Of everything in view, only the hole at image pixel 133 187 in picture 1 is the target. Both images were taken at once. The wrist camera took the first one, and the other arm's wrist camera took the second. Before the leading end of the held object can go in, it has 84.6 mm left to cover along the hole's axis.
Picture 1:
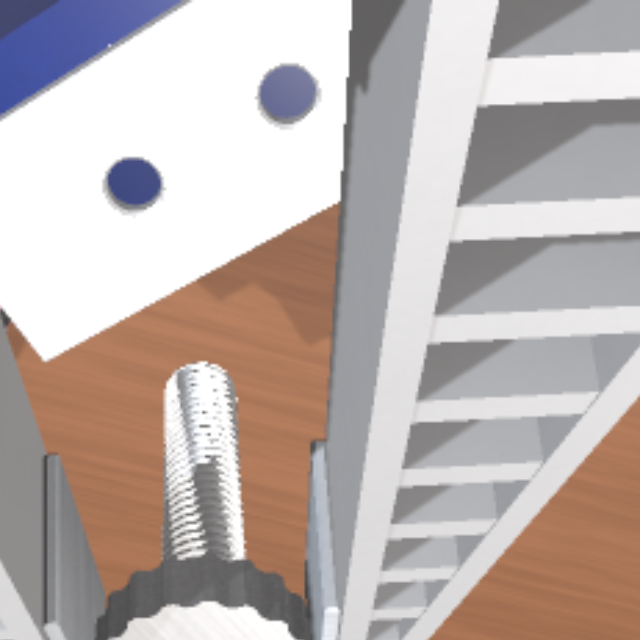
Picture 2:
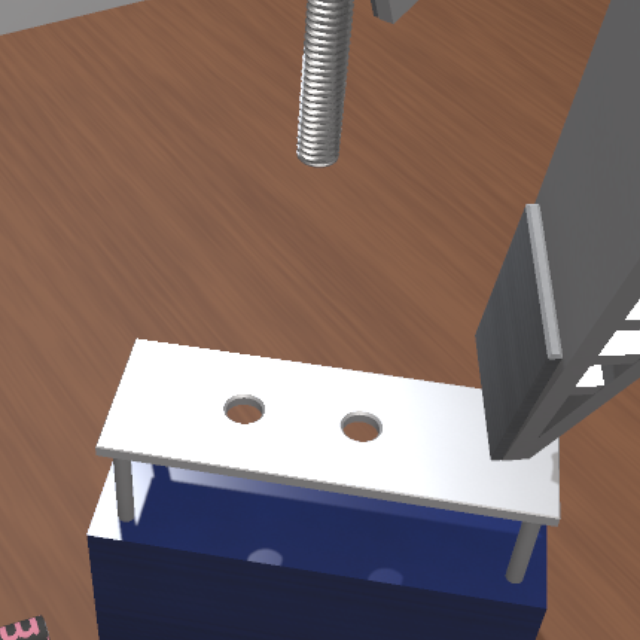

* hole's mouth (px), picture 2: [244, 408]
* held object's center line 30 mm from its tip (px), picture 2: [327, 34]
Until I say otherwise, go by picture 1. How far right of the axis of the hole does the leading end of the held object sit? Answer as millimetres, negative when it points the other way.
11
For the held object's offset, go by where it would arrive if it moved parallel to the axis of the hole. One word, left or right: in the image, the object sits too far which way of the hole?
right
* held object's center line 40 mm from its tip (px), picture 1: [203, 580]
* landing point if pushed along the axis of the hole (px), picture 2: [296, 413]
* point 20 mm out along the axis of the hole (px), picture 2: [246, 357]
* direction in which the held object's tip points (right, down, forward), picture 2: [-0.04, 0.69, 0.72]
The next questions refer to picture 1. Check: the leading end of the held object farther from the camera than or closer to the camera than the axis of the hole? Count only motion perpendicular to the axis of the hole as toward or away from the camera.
closer
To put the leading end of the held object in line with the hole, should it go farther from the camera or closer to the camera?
farther
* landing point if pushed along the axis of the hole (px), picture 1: [196, 142]
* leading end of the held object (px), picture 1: [200, 391]
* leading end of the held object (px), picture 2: [317, 156]
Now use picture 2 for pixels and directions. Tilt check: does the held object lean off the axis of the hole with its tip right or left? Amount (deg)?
0°
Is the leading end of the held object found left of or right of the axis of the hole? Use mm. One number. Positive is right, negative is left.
15
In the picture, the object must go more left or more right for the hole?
More left
